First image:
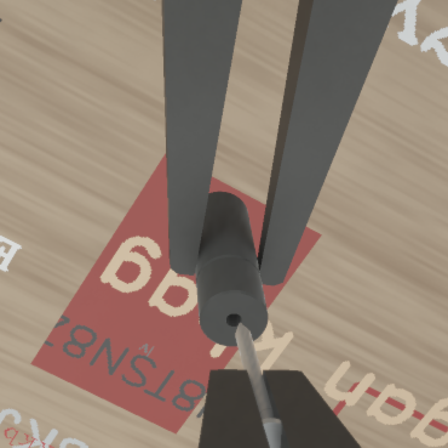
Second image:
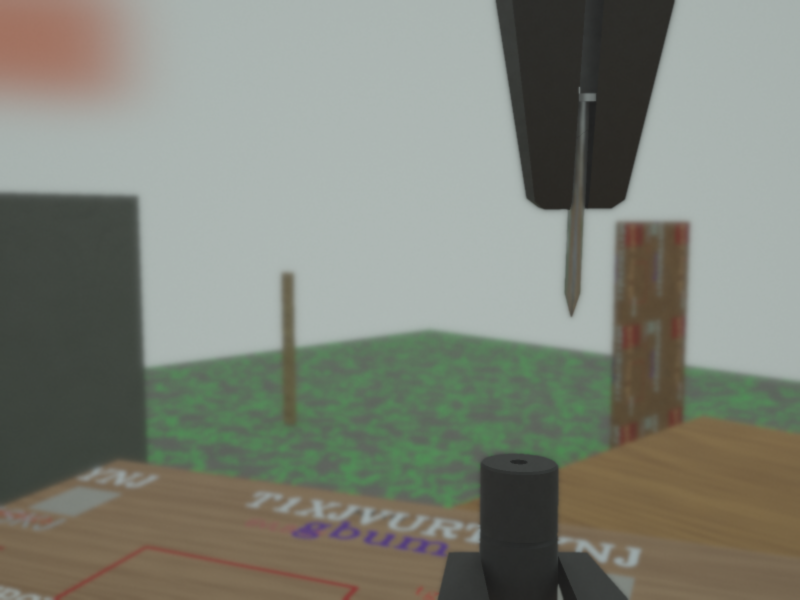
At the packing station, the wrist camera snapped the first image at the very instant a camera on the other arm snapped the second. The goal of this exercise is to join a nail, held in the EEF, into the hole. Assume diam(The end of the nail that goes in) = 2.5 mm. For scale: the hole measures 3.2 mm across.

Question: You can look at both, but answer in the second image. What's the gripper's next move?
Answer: Swing the nail's rear end 9.5 degrees away from the viewer, pivoting on its tip. Move the nail 8.0 mm to the left and 17.6 mm away from the viewer. Then slide it straight in.
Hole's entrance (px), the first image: [233, 320]
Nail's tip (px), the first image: [240, 323]
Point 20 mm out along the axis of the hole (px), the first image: [243, 389]
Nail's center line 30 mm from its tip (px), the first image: [268, 432]
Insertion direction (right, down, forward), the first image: [0.04, -0.39, 0.92]
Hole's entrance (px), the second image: [519, 461]
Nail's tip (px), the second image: [571, 317]
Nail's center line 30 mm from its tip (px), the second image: [580, 109]
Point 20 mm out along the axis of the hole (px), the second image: [519, 347]
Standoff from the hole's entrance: 26.5 mm
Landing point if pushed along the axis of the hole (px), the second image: [569, 494]
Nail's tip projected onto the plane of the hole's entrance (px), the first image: [227, 236]
